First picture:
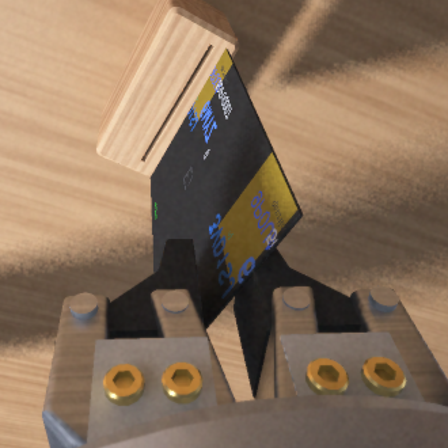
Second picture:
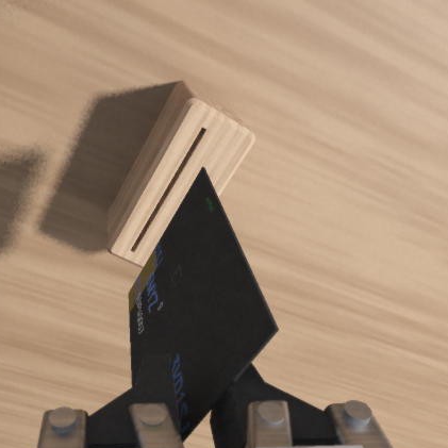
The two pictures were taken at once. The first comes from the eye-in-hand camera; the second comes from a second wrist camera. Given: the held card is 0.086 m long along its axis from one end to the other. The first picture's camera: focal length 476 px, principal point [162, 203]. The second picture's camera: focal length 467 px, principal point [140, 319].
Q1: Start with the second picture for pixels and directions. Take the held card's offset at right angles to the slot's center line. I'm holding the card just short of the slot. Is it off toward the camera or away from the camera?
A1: It's off away from the camera.
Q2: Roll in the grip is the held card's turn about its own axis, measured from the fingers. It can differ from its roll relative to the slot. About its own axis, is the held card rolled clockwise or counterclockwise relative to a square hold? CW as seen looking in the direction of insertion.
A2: Clockwise
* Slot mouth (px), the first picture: [175, 107]
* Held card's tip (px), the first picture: [185, 118]
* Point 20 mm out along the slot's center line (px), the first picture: [178, 132]
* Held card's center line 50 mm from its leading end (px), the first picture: [201, 204]
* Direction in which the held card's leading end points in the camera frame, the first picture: [-0.04, -0.59, 0.80]
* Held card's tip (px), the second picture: [163, 235]
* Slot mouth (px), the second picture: [165, 195]
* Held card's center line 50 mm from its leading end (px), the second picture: [178, 319]
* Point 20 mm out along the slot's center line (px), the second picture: [170, 216]
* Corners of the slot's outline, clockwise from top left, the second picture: [201, 129], [205, 131], [134, 251], [130, 249]
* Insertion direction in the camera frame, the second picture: [-0.04, -0.59, 0.81]
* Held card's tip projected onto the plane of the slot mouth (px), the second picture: [158, 210]
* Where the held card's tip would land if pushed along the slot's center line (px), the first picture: [181, 92]
